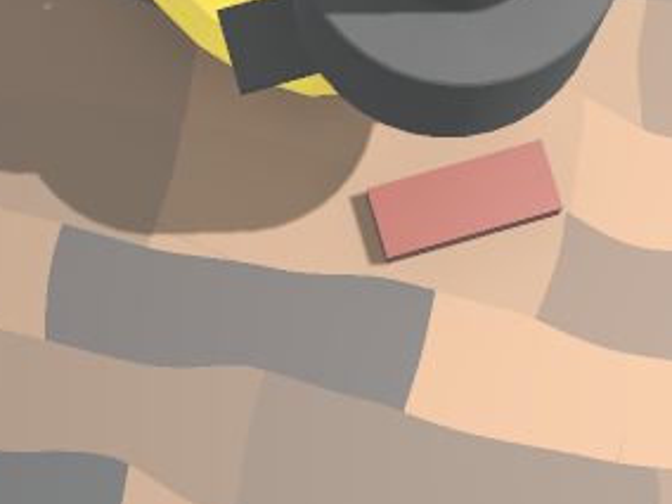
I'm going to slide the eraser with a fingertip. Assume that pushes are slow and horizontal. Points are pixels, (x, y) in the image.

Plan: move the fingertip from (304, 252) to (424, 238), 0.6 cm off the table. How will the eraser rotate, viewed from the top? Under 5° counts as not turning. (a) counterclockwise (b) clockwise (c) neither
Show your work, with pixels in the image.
In the image, it goes mostly right.
The center of mass is at (463, 202).
The push's line passes below the center of mass.
Pushing right, below the center of mass, turns it counterclockwise.
Answer: a
